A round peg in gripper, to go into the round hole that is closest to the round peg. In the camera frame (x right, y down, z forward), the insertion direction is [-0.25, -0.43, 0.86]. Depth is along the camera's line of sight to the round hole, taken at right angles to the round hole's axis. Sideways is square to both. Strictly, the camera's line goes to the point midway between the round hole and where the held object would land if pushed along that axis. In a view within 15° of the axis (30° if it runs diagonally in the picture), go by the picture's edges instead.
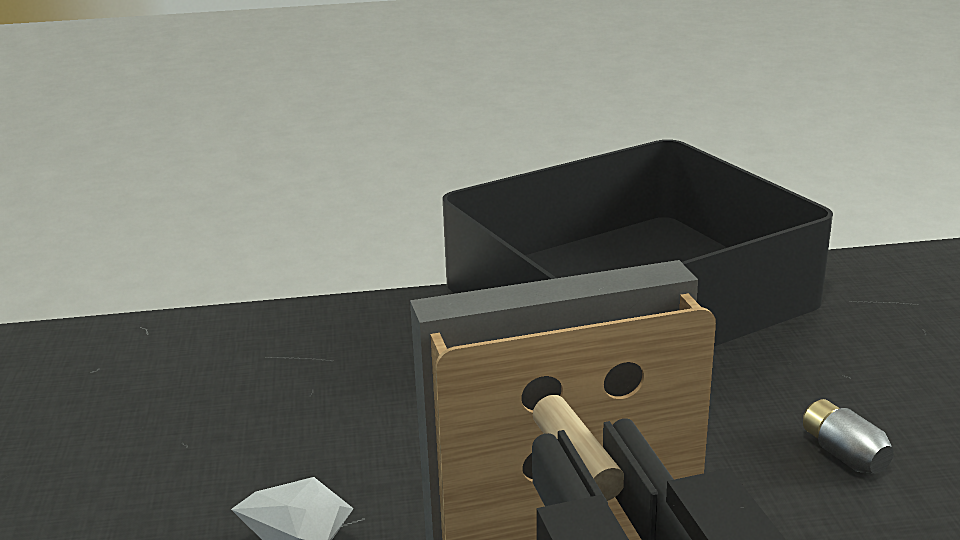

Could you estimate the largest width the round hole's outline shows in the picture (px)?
44

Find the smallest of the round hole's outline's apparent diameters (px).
35

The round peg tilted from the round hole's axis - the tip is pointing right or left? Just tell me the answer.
Left

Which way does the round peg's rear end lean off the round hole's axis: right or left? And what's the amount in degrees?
6° right

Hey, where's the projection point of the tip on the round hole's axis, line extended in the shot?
(550, 409)

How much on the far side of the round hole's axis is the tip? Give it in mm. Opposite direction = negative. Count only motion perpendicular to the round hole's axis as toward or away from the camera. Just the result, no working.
0.1

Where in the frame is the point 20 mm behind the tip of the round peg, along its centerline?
(577, 446)

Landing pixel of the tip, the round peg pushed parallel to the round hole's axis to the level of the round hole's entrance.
(541, 395)

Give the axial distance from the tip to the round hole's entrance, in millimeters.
8.7

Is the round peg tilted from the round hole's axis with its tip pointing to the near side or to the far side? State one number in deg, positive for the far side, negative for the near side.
-3

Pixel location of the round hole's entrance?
(542, 394)

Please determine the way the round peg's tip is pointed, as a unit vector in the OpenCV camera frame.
[-0.36, -0.42, 0.83]

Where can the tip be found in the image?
(549, 410)

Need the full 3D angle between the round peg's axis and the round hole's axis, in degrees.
6
